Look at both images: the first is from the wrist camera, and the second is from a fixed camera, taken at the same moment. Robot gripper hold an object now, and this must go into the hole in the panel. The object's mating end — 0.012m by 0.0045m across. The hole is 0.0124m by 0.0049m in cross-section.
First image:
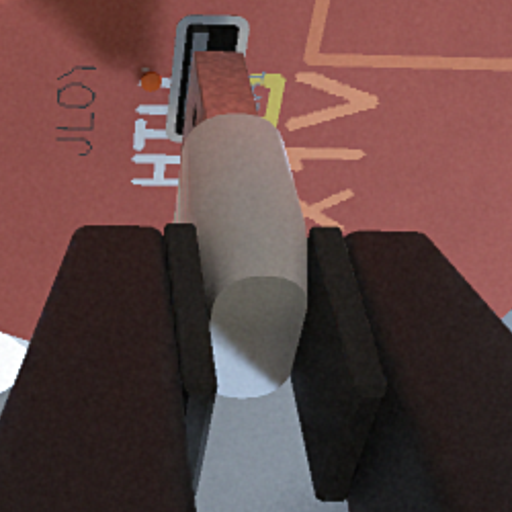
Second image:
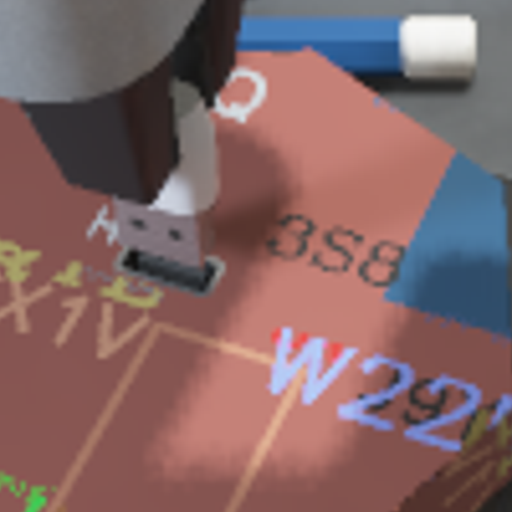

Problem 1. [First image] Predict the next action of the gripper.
It's lined up and straight, so guide it straight in.
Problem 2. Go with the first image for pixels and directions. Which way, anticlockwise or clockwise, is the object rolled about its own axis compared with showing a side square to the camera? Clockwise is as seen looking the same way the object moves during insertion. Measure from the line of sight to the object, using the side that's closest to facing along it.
Clockwise
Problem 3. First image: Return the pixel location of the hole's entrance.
(205, 81)
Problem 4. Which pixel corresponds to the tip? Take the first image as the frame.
(210, 107)
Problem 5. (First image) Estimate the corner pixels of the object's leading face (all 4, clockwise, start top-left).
(192, 49), (243, 50), (226, 160), (179, 159)
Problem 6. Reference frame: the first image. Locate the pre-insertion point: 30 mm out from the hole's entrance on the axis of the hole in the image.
(248, 305)
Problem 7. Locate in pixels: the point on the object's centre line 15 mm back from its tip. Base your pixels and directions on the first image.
(229, 210)
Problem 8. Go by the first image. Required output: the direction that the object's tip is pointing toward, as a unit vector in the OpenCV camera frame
[0.00, -0.65, 0.76]
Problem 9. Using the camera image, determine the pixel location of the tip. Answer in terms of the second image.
(167, 245)
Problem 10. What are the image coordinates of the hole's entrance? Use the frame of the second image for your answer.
(169, 266)
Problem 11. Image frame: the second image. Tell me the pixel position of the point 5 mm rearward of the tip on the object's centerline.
(164, 220)
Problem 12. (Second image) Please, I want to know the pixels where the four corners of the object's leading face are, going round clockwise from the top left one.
(133, 220), (216, 245), (201, 270), (118, 244)
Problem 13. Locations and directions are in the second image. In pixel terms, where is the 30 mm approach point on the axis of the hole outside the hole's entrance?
(152, 112)
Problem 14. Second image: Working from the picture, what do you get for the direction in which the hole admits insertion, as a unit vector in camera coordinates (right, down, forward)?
[0.01, 0.70, 0.71]
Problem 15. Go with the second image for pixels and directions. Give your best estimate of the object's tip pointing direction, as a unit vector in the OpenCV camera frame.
[0.01, 0.71, 0.71]
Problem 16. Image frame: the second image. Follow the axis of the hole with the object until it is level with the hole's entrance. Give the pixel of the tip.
(169, 266)
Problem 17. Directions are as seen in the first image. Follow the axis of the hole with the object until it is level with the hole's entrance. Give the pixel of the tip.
(205, 81)
